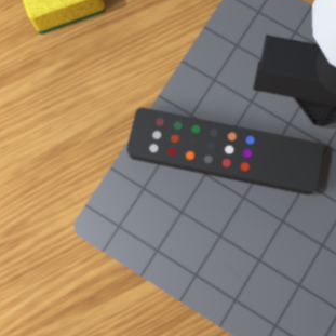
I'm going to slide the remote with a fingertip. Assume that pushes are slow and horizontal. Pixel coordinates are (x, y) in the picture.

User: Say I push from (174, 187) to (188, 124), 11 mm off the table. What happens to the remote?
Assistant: It slides, and turns clockwise by about 25° (seen from above).
